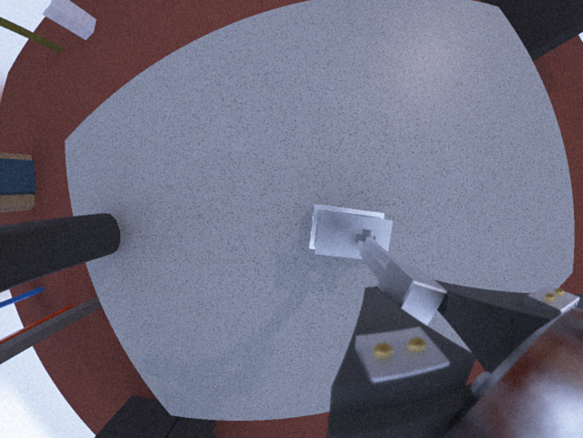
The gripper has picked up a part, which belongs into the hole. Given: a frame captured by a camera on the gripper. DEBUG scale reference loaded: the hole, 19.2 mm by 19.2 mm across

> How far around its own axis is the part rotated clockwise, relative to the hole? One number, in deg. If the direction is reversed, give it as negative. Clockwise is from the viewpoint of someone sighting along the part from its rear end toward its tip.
14

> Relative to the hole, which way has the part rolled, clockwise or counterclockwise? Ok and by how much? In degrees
clockwise, 14°

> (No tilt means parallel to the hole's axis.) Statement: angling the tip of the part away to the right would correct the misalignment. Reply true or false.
true

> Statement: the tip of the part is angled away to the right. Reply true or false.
false

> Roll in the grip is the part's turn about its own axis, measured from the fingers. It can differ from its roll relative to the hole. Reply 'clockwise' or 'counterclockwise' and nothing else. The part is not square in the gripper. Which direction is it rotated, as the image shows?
clockwise

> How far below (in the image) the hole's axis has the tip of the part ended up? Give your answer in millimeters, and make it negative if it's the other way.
3.7

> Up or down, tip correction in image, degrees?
Down 5°
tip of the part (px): (366, 246)
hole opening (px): (365, 239)
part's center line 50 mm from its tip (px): (386, 269)
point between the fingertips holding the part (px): (400, 291)
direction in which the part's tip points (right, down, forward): [0.04, -0.18, 0.98]
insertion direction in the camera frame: [0.08, -0.09, 0.99]
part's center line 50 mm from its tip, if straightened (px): (384, 262)
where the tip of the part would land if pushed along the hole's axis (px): (362, 243)
